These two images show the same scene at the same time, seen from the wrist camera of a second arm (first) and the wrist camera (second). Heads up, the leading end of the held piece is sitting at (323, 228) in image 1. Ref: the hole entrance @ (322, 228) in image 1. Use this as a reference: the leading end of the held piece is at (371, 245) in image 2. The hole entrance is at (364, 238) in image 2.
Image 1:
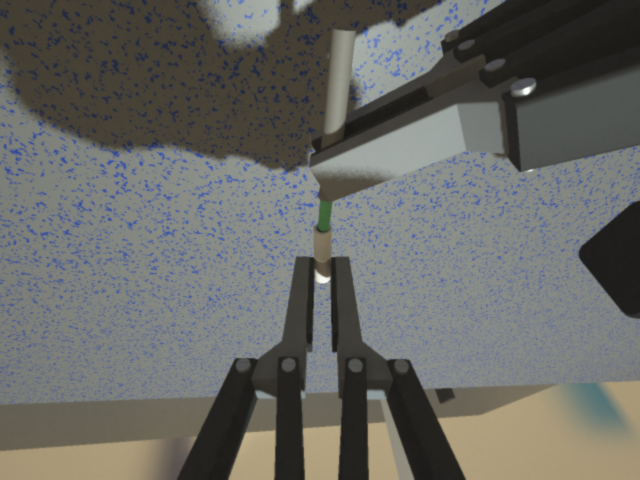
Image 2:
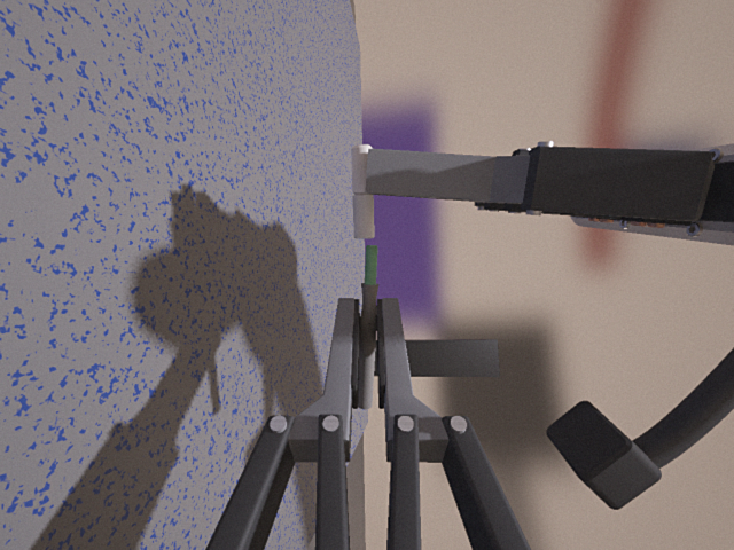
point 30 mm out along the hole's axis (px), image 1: (322, 168)
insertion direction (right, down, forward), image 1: [0.00, 0.70, 0.72]
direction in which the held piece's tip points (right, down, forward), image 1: [-0.07, 0.74, 0.67]
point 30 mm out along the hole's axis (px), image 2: (366, 309)
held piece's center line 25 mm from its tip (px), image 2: (369, 305)
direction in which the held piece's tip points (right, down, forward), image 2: [0.04, -0.99, -0.14]
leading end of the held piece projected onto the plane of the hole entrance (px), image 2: (371, 238)
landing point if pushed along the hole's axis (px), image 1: (323, 233)
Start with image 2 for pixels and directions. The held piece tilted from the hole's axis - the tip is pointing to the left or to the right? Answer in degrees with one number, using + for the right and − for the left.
4
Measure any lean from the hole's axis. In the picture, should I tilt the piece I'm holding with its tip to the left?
Yes
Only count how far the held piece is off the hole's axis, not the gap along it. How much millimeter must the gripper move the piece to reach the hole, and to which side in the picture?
3.0 mm to the left
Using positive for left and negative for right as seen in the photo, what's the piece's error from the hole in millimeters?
-3.0 mm
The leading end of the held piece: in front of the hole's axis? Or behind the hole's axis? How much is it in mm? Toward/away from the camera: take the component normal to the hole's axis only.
0.3 mm in front
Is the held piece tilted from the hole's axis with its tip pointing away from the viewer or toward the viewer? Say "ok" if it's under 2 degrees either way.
away
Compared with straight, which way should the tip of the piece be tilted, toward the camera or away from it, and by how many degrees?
Toward the camera, 4°
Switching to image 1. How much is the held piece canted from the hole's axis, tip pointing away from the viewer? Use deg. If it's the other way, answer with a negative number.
-4
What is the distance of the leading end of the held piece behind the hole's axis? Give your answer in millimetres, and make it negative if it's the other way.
-3.0
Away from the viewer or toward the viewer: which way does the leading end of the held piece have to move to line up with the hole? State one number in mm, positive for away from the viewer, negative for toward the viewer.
3.0
